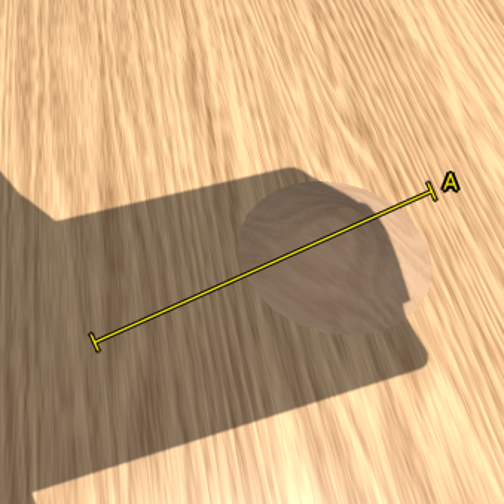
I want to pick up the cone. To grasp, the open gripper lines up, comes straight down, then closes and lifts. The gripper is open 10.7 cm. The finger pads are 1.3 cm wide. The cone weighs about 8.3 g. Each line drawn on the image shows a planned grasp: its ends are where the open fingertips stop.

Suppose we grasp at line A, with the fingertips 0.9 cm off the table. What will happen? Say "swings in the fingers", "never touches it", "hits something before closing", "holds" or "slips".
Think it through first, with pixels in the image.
Open fingertips: [94, 342] and [431, 191]
Way in: clear.
The fingers overlap it by 0.7 cm from their tips.
They meet a corner or a slope.
That's too steep for friction to hold.
Answer: slips
